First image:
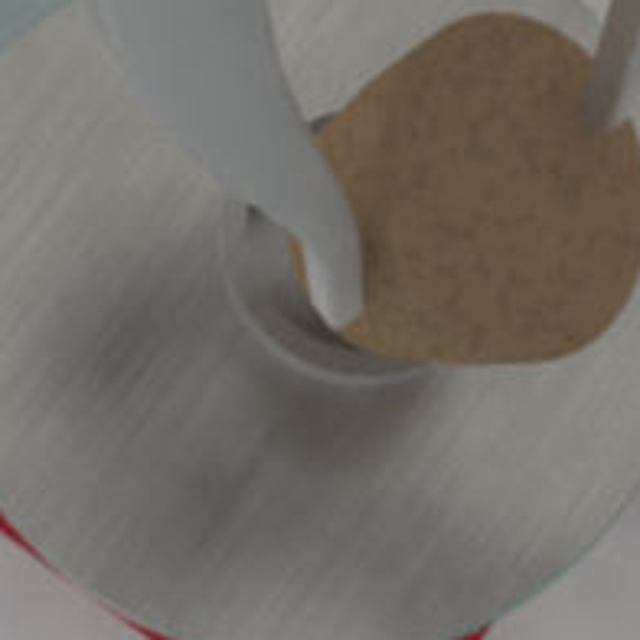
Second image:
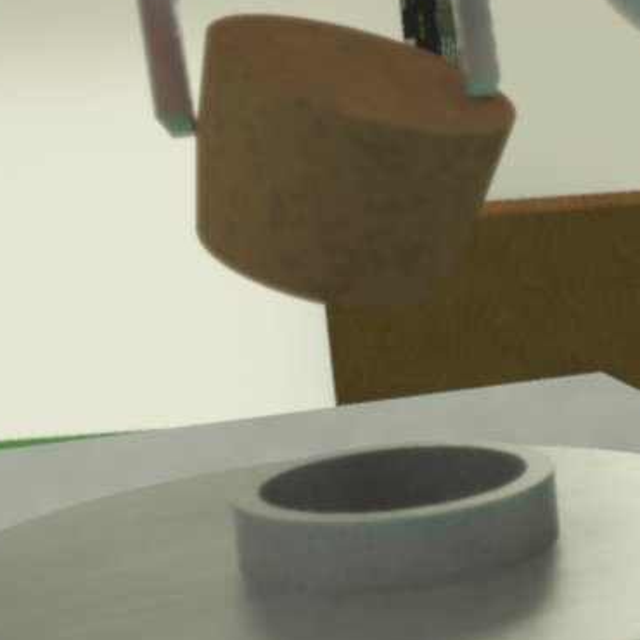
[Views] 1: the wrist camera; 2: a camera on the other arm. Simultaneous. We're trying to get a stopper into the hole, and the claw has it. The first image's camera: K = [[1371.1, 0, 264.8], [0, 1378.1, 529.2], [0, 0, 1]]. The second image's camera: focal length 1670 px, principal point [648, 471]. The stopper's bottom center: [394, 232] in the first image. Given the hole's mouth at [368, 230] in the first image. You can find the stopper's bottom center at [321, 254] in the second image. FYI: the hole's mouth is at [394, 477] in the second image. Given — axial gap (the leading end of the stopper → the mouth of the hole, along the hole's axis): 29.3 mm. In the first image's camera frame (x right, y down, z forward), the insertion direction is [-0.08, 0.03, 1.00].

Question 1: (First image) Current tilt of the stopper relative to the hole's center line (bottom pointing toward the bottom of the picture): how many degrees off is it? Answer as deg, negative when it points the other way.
-1.2
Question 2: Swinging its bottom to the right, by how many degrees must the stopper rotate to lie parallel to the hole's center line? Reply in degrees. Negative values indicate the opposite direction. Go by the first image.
+24.6
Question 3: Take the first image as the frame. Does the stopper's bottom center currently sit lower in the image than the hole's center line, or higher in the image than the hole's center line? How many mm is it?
7.6 mm lower
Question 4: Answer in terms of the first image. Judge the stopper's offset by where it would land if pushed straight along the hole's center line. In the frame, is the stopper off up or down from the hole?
down
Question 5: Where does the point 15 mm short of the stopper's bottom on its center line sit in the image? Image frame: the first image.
[474, 205]
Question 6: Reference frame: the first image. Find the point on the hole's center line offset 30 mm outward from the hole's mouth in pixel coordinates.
[408, 166]
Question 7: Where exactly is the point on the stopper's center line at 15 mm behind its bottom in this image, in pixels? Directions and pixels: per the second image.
[349, 136]
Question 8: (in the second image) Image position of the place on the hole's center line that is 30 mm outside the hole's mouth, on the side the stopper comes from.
[369, 240]
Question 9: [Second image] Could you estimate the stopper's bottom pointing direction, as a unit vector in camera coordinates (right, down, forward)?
[-0.30, 0.85, 0.43]
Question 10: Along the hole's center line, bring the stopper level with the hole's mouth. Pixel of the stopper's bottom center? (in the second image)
[348, 491]
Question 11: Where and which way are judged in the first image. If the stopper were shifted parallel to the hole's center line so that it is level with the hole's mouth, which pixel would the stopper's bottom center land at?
[358, 284]
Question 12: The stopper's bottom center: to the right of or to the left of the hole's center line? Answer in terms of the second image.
left
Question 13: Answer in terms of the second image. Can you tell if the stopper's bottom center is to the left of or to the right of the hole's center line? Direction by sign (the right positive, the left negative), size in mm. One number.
-5.8
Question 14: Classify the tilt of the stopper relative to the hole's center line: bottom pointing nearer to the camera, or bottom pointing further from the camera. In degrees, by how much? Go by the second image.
16.7° further
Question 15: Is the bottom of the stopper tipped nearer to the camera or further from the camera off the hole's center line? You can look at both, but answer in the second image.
further
